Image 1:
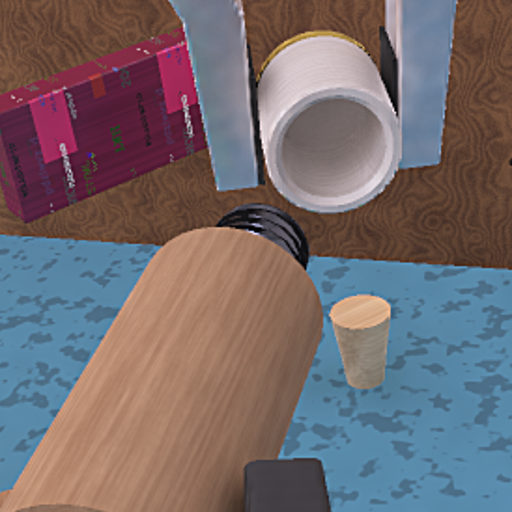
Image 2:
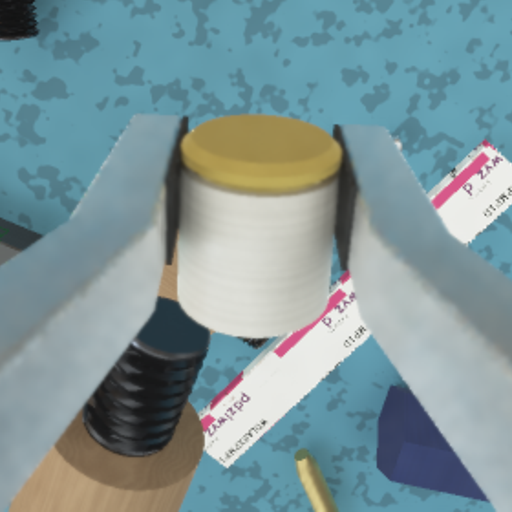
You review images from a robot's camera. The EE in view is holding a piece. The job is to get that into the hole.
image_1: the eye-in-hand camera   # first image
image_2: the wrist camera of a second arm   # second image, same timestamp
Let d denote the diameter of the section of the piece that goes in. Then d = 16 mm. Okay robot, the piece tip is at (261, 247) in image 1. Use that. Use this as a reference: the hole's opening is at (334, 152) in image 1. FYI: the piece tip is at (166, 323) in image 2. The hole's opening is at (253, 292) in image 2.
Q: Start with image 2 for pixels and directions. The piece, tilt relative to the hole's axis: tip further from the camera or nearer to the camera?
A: Further
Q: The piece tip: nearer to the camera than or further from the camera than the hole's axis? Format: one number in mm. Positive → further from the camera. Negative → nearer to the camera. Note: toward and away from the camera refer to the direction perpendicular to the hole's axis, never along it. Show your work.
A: Image 2: tip at (166, 323), hole at (253, 292)
Image 1: tip at (261, 247), hole at (334, 152)
Let g be the gap along the axis, d the offset away from image 2's camera, and s the offset to the right in image 2
s ≈ -13.0 mm
In image 2 it looks 5.3 mm out along the axis: 0.84 g - 0.54 d - 0.04 s = 5.3
In image 1 it looks 10.0 mm out along the axis: 0.45 g + 0.86 d + 0.23 s = 10.0
Solving: g = 11.5 mm, d = 9.1 mm
=> 9.1
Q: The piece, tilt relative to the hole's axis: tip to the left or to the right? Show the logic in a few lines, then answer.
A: Tip at (166, 323)
30 mm back along its center line: (106, 475)
If it were straight, that would be at (163, 476)
The difference has a component of 55.7 px to the left
At about 6.02 px/mm, that's 55.7 / 6.02 = 9.3 mm
Its rear end leans asin(9.3 / 30) = 18° that way, so its tip points to the right
=> Right
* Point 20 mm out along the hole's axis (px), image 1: (353, 214)
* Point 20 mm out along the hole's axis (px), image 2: (246, 408)
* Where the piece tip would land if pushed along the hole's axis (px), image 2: (167, 259)
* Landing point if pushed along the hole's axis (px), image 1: (255, 211)
